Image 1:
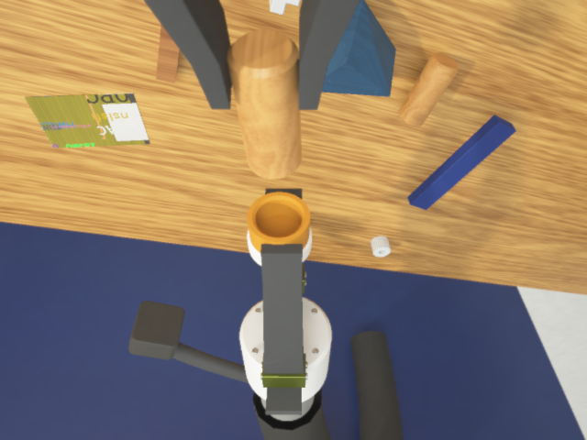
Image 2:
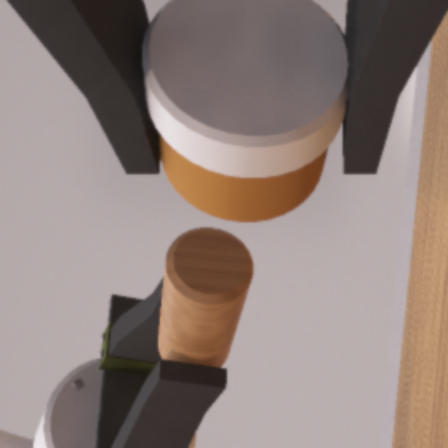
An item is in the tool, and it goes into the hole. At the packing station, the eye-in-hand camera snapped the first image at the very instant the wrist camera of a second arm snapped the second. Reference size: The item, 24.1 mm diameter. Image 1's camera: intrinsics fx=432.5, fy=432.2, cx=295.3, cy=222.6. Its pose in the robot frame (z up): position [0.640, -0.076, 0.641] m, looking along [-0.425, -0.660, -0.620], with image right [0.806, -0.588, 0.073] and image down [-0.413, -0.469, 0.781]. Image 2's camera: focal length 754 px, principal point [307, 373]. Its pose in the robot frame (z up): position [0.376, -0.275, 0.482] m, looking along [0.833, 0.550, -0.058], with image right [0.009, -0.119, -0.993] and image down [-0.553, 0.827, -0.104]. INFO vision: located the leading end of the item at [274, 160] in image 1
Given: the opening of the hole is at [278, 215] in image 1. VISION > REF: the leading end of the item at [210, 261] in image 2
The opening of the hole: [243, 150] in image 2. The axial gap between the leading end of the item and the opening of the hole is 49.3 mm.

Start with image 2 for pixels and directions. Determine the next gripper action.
Tilt the item's rear end 5.5° right, pivoting on its leading end. Move the item 6.7 mm right. Then push it straight in.
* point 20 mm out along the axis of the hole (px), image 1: [277, 191]
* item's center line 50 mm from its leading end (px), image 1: [264, 67]
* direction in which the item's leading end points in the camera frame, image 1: [0.03, 0.52, 0.85]
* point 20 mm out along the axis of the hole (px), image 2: [239, 203]
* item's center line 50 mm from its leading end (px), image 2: [195, 337]
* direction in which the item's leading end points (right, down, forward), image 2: [0.21, -0.37, -0.91]
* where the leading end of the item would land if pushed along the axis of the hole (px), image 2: [211, 148]
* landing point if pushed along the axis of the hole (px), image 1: [278, 225]
